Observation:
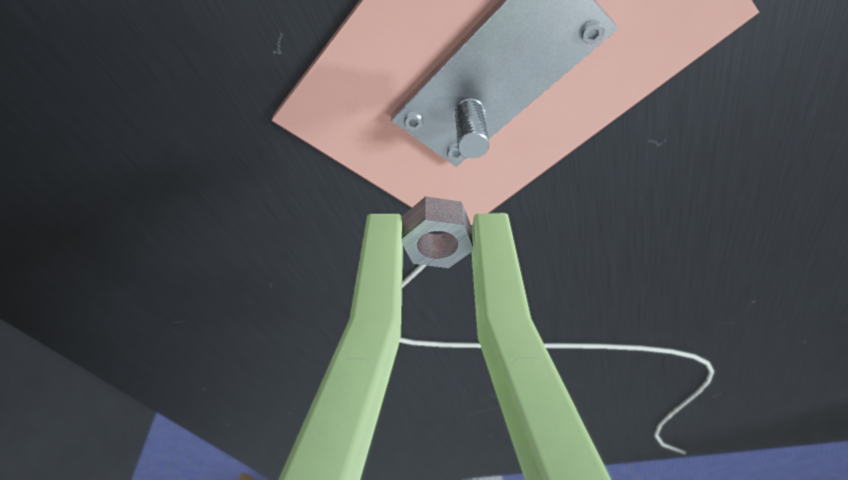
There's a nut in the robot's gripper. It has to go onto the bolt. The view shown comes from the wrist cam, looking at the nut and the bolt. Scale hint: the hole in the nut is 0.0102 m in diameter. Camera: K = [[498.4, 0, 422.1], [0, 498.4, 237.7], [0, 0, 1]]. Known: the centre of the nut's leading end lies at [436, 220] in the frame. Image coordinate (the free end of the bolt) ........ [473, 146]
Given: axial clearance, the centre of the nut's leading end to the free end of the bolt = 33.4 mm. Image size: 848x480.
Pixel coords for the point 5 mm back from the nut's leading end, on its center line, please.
[437, 234]

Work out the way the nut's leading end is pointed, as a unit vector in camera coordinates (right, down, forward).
[0.00, -0.73, 0.68]

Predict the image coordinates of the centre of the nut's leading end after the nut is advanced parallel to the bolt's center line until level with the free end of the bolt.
[434, 142]

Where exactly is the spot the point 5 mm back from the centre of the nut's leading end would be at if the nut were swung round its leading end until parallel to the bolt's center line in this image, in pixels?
[437, 235]

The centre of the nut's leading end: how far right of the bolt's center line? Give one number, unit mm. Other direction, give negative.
-11.7

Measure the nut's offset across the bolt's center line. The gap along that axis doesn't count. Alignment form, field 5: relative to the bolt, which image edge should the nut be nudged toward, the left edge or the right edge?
Right edge

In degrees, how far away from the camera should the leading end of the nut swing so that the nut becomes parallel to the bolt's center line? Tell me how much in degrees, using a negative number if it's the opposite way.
0

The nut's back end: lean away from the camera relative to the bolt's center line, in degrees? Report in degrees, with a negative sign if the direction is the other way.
0

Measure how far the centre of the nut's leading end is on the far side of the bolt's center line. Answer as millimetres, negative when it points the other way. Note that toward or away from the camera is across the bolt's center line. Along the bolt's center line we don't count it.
-2.9
